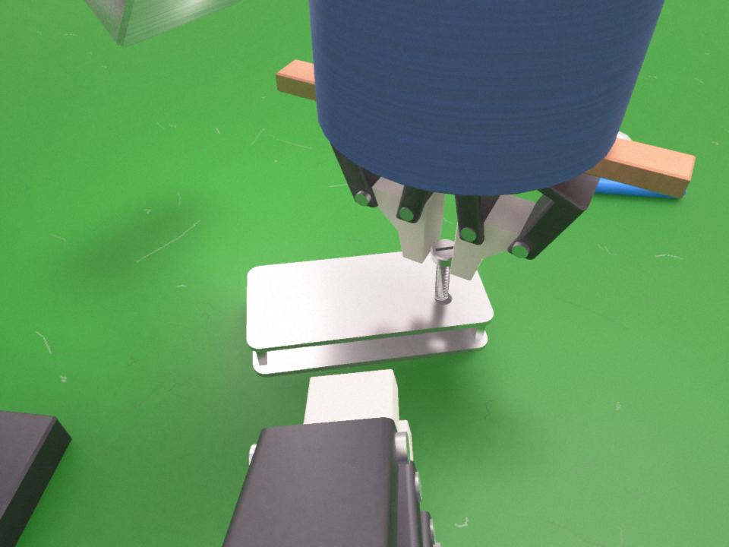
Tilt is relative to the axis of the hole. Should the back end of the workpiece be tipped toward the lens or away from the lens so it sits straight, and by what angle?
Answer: Away from the lens, 4°
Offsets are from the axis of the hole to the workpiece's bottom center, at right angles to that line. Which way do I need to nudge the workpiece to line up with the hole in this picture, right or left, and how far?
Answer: Right, 0.9 mm
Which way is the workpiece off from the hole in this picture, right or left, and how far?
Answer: Left, 0.9 mm
